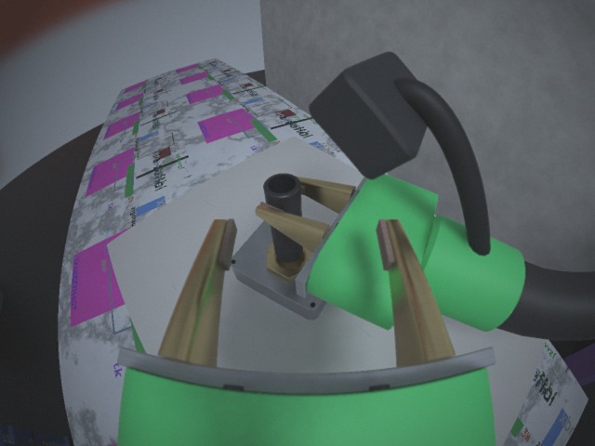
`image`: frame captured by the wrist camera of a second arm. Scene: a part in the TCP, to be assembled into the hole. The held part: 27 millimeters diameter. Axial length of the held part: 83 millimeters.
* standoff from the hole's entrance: 0.008 m
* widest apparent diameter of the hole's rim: 29 px
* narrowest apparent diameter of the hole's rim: 24 px
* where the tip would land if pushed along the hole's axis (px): [289, 255]
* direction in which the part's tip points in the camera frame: [0.01, 0.66, 0.75]
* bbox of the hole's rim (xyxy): [275, 243, 304, 267]
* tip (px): [289, 250]
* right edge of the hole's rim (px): [304, 253]
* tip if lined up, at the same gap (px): [289, 250]
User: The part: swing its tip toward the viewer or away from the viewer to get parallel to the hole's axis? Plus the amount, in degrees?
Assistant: 0°
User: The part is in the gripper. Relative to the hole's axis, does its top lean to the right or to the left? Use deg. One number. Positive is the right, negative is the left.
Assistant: 0
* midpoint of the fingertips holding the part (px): [272, 193]
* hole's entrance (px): [290, 255]
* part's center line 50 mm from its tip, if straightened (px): [285, 215]
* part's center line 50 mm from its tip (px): [285, 215]
